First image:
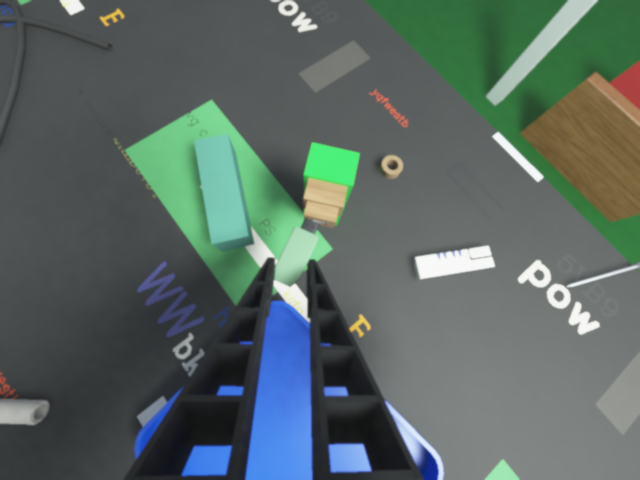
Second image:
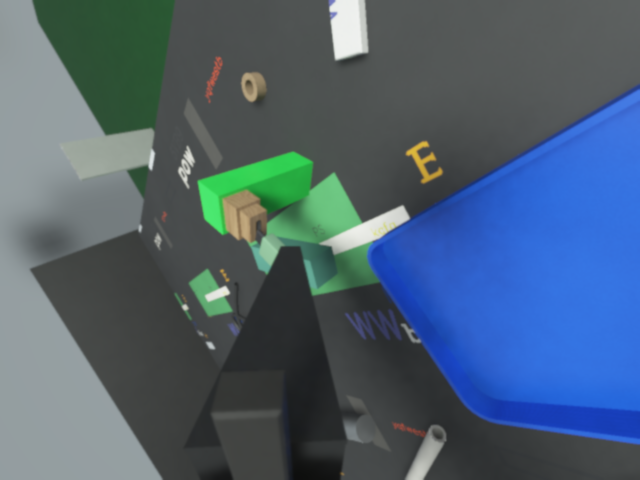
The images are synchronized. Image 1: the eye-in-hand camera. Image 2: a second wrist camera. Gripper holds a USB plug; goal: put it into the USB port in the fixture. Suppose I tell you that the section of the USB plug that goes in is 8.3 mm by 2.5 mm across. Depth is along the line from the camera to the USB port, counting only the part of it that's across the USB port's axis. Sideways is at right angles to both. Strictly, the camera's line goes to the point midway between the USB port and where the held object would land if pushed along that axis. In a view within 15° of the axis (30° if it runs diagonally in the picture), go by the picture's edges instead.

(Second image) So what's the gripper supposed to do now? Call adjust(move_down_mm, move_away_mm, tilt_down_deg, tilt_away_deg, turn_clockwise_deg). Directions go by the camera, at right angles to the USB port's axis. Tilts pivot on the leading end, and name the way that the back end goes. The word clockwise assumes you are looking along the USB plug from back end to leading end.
adjust(-3.5, -1.9, -7, -10, -3)

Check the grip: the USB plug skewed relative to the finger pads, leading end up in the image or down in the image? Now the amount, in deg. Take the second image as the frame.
up, 22°
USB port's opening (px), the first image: (319, 221)
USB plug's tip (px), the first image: (312, 221)
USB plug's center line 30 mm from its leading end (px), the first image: (287, 273)
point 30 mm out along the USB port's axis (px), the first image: (306, 277)
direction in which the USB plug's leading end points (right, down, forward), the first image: [0.41, -0.88, 0.24]
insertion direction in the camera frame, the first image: [0.21, -0.95, 0.25]
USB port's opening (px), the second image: (258, 227)
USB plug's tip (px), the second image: (257, 234)
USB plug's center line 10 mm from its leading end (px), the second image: (269, 247)
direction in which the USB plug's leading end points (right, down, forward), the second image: [-0.69, -0.65, 0.32]
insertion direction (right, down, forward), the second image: [-0.73, -0.51, 0.46]
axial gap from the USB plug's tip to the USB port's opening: 0.9 mm
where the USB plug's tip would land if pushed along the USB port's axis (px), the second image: (256, 233)
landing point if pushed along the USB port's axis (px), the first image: (312, 219)

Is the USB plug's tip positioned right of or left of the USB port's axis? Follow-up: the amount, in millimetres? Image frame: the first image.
left, 3.7 mm
